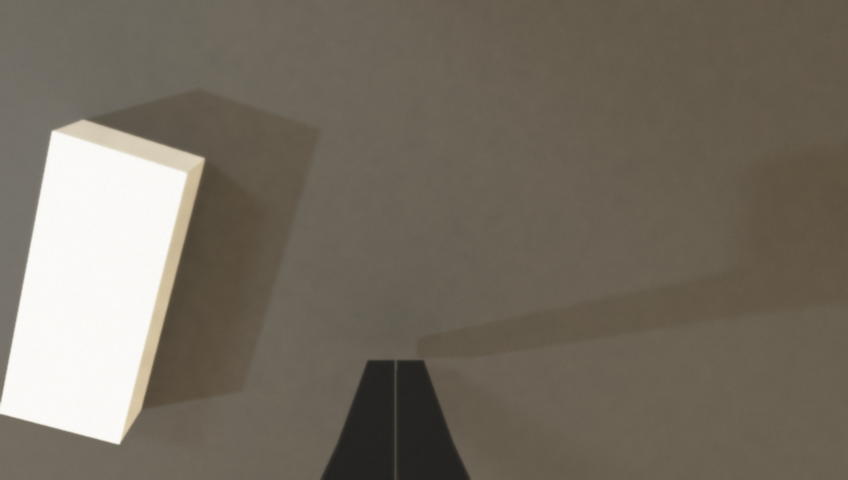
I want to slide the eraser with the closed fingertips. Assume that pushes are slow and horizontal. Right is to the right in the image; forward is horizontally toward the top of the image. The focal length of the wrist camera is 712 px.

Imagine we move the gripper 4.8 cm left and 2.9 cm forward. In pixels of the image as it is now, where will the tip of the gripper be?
(118, 226)

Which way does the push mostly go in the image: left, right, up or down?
left

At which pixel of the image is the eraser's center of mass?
(101, 286)

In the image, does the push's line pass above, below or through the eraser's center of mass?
Above it

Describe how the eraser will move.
It slides, and turns counterclockwise by about 30° (seen from above).
